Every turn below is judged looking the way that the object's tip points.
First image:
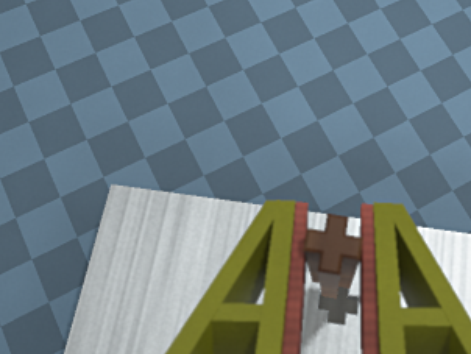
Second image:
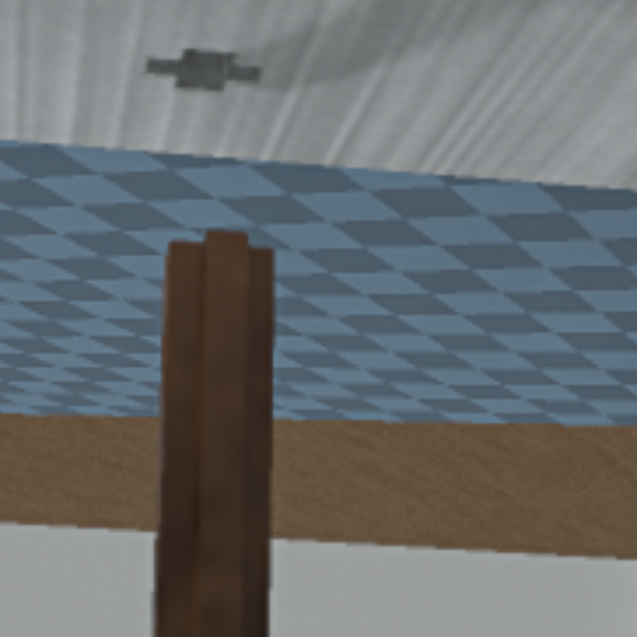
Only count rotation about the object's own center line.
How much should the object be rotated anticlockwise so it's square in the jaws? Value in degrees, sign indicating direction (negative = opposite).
+8
